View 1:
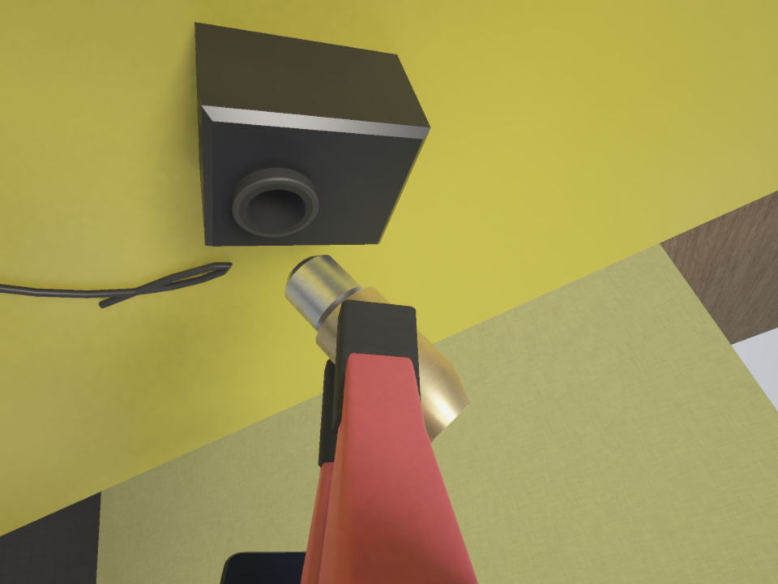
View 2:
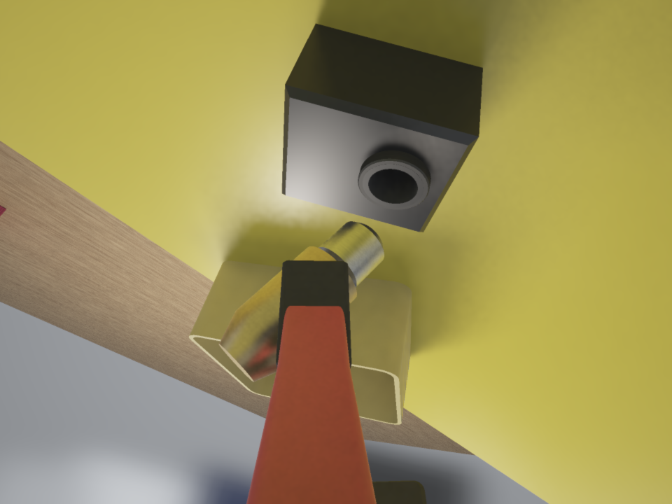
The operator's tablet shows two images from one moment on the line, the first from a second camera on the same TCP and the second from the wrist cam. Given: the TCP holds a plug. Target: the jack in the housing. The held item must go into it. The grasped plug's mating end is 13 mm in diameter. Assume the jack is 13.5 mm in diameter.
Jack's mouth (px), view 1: [276, 210]
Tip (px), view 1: [303, 272]
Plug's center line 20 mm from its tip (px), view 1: [366, 337]
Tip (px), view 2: [368, 237]
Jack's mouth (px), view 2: [392, 187]
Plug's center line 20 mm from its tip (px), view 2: [312, 290]
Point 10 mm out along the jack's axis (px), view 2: [386, 215]
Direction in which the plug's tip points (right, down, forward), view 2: [0.68, -0.62, 0.39]
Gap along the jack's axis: 18.1 mm
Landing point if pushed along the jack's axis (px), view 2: [380, 185]
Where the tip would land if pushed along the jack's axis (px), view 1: [291, 209]

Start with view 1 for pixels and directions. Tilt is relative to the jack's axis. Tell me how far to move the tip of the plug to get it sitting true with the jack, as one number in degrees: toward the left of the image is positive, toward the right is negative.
-29°

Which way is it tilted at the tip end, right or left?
left

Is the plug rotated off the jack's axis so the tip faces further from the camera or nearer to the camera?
Nearer

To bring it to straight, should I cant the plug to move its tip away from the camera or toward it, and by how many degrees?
Tip away from the camera, 3°

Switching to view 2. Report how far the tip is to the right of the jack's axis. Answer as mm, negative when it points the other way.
-3.3
